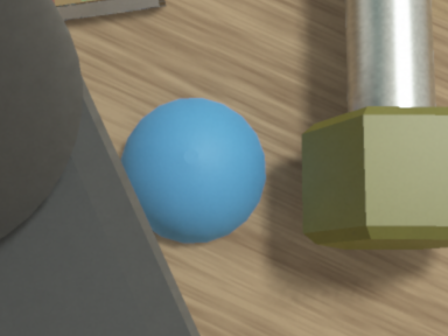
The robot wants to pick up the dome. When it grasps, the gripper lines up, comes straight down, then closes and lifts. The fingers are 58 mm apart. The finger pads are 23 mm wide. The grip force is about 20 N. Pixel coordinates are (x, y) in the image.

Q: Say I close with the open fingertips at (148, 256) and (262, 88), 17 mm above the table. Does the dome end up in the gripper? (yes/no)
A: no
